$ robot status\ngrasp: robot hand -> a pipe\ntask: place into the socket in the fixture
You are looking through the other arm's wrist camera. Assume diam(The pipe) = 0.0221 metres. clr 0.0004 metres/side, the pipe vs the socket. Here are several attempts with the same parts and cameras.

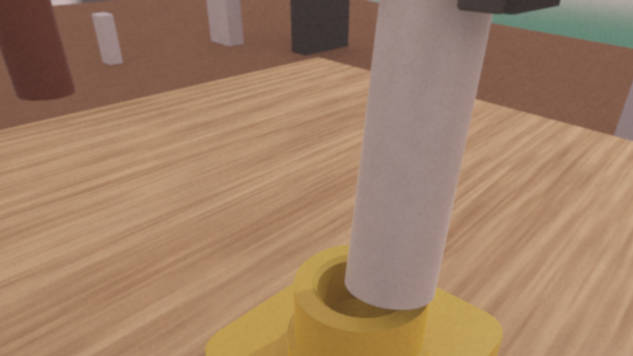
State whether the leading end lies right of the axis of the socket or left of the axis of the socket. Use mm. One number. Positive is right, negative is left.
6.7
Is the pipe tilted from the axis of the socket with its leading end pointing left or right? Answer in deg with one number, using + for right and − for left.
-3
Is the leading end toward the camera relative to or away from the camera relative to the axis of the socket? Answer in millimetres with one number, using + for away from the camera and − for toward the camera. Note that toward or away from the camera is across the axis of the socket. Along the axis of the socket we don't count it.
-2.9
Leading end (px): (389, 285)
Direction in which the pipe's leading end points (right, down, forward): [-0.13, 0.92, 0.38]

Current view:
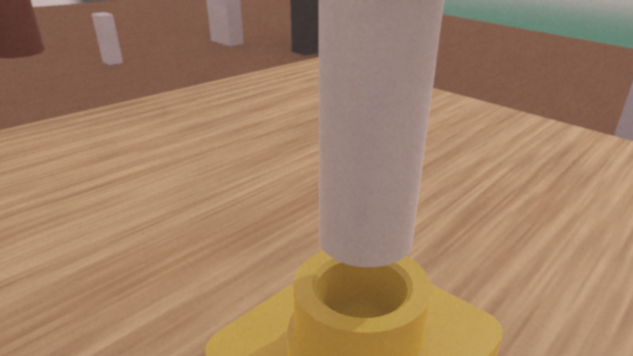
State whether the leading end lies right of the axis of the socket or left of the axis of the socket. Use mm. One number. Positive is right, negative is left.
0.0
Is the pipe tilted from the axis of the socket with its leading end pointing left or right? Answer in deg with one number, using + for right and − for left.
0
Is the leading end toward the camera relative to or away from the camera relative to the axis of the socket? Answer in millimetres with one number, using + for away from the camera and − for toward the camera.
0.0
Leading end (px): (365, 238)
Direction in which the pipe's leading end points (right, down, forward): [-0.06, 0.83, 0.55]

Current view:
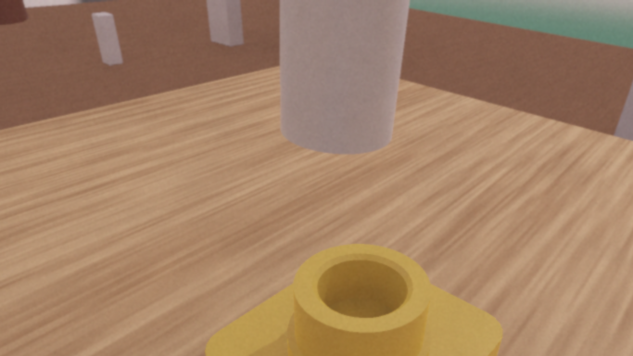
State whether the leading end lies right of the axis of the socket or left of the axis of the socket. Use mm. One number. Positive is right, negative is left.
-7.2
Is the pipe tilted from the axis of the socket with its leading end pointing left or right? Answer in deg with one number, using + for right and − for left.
-2
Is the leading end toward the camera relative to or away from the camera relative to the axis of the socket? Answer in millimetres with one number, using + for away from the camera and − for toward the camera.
-2.9
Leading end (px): (336, 130)
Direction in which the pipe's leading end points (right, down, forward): [-0.10, 0.83, 0.55]

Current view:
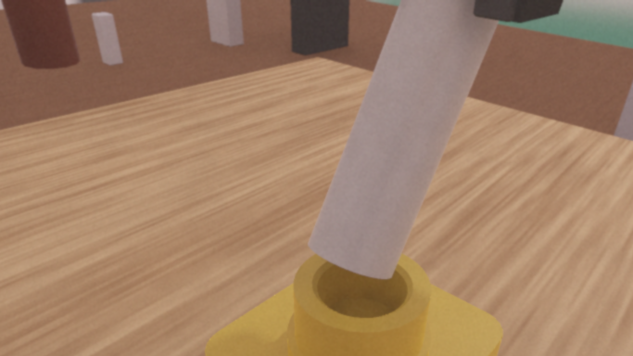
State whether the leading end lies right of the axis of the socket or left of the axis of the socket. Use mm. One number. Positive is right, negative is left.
-3.4
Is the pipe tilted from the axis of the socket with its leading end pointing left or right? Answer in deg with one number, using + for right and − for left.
-18
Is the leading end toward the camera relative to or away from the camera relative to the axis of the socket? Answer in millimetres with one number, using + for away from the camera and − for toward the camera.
1.0
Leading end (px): (350, 258)
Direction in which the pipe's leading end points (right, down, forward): [-0.37, 0.91, 0.16]

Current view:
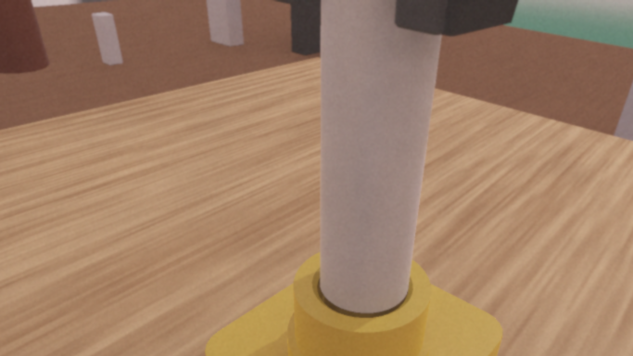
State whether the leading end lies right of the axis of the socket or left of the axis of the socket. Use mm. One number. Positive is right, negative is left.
0.3
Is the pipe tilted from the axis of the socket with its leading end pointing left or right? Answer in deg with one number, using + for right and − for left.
0
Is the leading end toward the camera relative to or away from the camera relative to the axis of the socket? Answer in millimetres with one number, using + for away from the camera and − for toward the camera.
-0.1
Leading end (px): (364, 282)
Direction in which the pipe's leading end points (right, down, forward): [-0.07, 0.83, 0.55]

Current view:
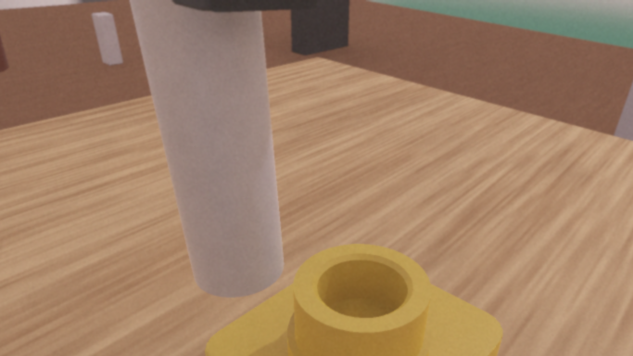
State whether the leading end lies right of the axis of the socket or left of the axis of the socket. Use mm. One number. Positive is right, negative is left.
-30.6
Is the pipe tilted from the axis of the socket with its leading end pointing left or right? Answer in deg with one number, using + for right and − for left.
2
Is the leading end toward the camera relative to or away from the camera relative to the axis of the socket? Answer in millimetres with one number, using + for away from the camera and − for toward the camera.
7.2
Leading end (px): (239, 267)
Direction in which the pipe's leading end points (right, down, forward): [-0.04, 0.82, 0.57]

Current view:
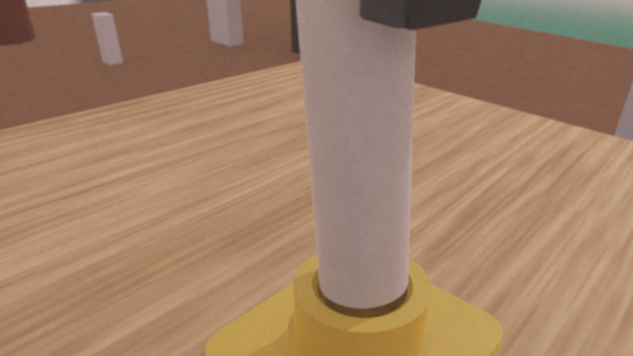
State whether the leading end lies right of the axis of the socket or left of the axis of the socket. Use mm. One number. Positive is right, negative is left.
0.2
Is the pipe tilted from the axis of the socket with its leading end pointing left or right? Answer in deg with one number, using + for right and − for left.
4
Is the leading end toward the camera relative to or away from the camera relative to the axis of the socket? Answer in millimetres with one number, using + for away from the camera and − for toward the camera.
-0.2
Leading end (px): (363, 280)
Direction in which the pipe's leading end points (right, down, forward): [0.01, 0.86, 0.50]

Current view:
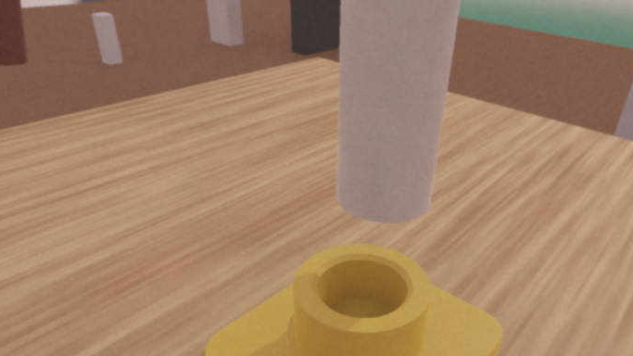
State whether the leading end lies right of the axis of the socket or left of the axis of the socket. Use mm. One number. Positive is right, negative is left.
3.5
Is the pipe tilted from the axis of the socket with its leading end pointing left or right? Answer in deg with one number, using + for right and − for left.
0
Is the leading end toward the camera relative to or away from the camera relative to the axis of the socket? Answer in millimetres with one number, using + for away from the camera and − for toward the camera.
4.9
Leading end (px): (383, 197)
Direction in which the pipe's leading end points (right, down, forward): [-0.06, 0.83, 0.55]
